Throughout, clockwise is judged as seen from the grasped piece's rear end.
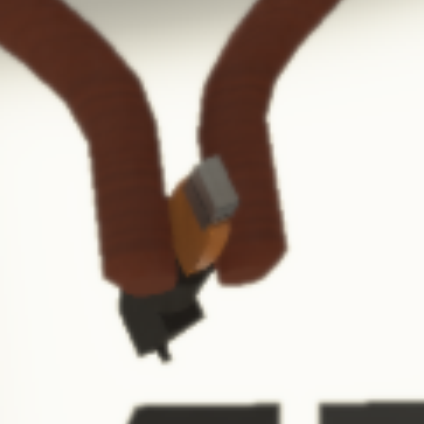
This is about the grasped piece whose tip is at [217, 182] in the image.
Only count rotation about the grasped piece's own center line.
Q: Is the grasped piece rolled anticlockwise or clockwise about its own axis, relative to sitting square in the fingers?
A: clockwise
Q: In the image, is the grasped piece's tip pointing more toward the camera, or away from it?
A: toward
